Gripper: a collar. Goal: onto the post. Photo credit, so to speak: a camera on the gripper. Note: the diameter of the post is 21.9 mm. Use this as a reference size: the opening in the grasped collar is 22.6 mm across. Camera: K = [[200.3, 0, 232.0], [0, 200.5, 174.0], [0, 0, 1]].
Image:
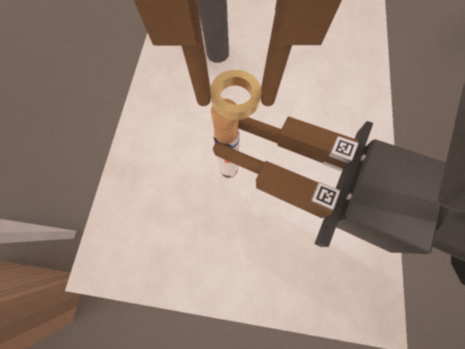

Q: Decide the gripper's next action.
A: Shift the collar 8.2 mm to the left and 0.7 mm toward the viewer. Then push it straight on.
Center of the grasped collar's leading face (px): (235, 98)
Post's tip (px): (224, 108)
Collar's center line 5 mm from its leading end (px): (235, 94)
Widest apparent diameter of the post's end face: 23 px
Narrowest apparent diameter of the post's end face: 20 px
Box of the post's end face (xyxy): [213, 98, 236, 118]
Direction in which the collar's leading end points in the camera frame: [-0.03, 0.29, 0.96]
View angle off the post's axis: 35°
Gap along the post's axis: 10.5 mm
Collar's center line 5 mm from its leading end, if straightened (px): (235, 94)
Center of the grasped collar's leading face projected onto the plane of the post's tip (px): (235, 107)
